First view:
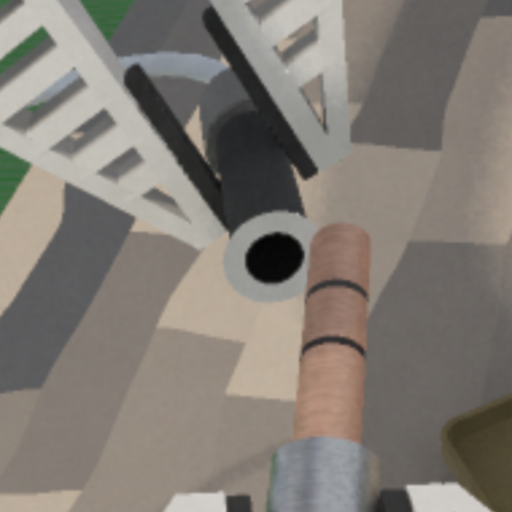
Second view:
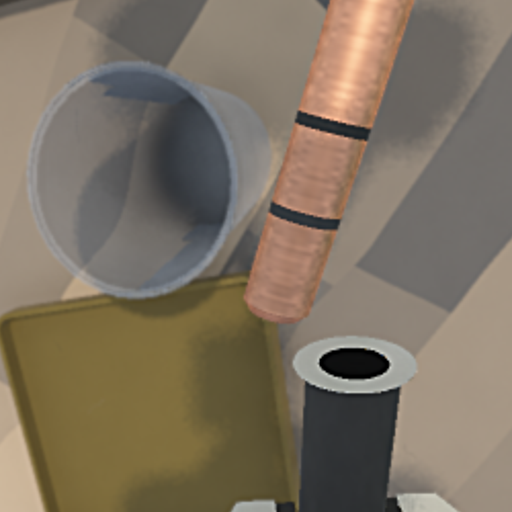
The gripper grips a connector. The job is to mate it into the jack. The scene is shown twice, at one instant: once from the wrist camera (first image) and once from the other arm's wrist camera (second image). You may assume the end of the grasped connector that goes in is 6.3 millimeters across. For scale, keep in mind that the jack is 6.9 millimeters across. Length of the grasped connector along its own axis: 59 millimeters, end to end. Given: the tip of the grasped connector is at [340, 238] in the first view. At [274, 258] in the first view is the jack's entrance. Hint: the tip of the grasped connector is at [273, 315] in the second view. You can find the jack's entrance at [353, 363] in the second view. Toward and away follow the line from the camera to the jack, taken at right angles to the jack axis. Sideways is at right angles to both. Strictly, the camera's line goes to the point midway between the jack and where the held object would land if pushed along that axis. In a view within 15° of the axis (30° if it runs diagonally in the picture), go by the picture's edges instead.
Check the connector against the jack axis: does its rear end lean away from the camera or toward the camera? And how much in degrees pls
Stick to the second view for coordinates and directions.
10° away

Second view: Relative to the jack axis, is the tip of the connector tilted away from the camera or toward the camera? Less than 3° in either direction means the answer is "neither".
toward

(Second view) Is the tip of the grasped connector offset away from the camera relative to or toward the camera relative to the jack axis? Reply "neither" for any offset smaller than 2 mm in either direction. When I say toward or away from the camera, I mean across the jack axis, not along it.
toward

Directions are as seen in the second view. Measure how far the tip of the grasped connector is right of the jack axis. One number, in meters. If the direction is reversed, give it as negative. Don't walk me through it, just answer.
-0.0079

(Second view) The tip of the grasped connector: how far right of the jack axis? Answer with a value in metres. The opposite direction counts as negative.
-0.0079

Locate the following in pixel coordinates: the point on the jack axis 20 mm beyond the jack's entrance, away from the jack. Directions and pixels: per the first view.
[295, 357]

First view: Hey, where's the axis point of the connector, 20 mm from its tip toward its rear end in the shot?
[330, 384]

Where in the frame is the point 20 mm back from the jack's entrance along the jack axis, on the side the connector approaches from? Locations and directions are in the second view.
[372, 155]

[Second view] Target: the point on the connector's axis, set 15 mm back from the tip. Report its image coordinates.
[325, 149]

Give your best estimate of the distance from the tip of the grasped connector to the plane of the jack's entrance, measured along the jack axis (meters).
0.0064

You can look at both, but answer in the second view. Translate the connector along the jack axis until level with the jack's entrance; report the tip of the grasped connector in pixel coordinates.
[271, 374]

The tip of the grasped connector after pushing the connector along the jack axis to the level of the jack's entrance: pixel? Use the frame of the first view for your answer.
[332, 210]

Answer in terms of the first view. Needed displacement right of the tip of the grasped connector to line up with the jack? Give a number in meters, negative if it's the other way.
-0.0075
